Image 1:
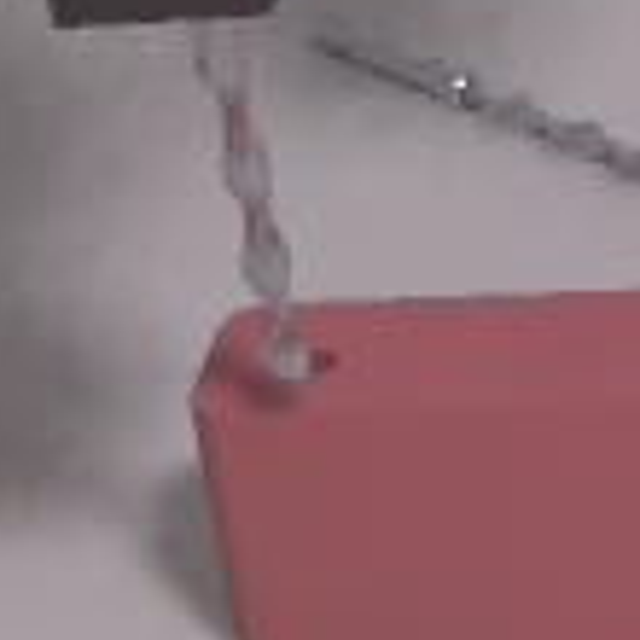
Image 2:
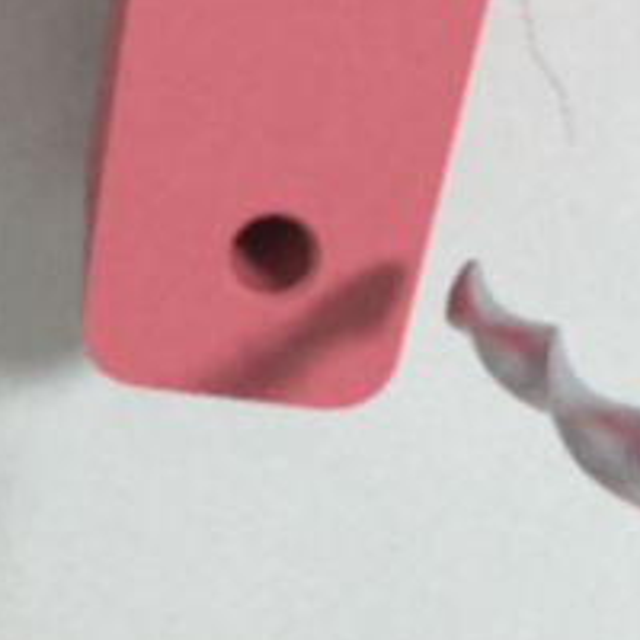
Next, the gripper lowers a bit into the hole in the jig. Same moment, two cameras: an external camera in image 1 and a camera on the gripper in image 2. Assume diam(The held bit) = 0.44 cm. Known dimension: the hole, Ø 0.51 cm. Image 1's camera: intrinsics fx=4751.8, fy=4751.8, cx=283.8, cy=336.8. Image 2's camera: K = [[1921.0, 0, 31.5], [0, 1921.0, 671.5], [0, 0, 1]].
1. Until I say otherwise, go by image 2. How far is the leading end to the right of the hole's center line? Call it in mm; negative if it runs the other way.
10
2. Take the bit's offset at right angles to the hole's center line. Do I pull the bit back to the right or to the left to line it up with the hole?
left
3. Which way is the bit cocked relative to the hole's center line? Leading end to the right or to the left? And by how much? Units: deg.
13.1° left
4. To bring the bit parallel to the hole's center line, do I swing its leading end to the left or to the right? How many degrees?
13.1° right
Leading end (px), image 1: [287, 370]
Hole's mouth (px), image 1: [306, 360]
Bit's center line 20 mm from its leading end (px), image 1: [251, 198]
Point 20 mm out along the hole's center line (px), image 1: [270, 164]
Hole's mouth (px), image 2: [271, 258]
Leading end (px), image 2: [464, 293]
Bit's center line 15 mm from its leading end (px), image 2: [575, 400]
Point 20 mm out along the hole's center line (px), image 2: [298, 407]
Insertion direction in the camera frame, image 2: [0.03, -0.57, 0.82]
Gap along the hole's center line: 5 mm
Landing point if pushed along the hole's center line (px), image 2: [450, 258]
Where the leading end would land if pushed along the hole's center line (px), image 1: [296, 421]
